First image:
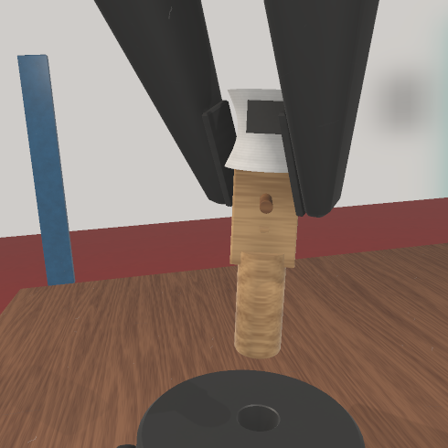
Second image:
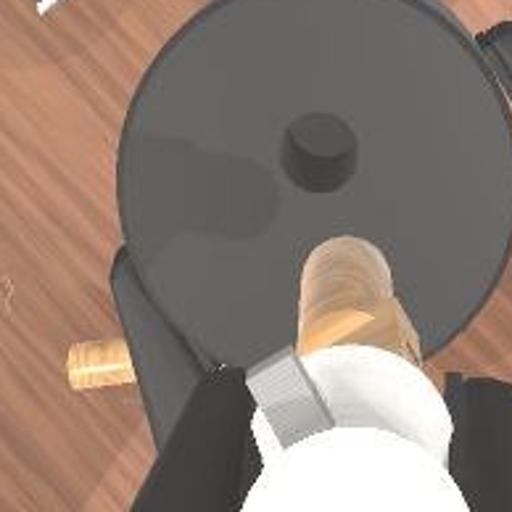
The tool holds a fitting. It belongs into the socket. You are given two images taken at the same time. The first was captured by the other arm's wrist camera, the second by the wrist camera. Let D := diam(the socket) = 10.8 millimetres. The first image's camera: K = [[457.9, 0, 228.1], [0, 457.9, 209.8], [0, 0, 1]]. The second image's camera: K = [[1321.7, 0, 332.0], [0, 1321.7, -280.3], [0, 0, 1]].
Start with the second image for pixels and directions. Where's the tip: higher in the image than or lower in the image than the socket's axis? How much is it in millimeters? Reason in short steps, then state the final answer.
Tip at [346, 280], socket at [319, 153]
Gap along the axis ≈ 24.2 mm
Pushed straight in, it lands at [349, 220]
Its miss has a component of 67.7 px down in the image
Scale that way ≈ 7.52 px/mm
Offset = 67.7 / 7.52 = 9.0 mm
Answer: 9.0 mm lower
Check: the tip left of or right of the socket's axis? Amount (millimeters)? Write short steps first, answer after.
Tip at [346, 280], socket at [319, 153]
Gap along the axis ≈ 24.2 mm
Pushed straight in, it lands at [349, 220]
Its miss has a component of 30.2 px right
Scale that way ≈ 7.33 px/mm
Offset = 30.2 / 7.33 = 4.1 mm
Answer: 4.1 mm right
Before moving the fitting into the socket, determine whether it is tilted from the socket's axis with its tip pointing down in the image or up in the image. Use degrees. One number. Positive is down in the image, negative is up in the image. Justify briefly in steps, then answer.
Tip at [346, 280]
30 mm back along its center line: [349, 393]
If it were straight, that would be at [340, 387]
The difference has a component of 6.5 px down in the image
At about 10.91 px/mm, that's 6.5 / 10.91 = 0.6 mm
Its tail end leans asin(0.6 / 30) = 1° that way, so its tip points up in the image
Answer: -1
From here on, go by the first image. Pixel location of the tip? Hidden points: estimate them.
[257, 347]
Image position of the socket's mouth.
[258, 417]
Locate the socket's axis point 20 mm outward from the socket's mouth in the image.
[260, 344]
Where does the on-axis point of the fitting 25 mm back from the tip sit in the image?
[263, 241]
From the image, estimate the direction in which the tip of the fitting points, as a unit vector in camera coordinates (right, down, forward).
[-0.04, 0.98, 0.20]
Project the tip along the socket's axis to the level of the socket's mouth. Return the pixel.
[253, 442]
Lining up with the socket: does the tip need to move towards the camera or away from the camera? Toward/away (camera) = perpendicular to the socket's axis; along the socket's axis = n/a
away
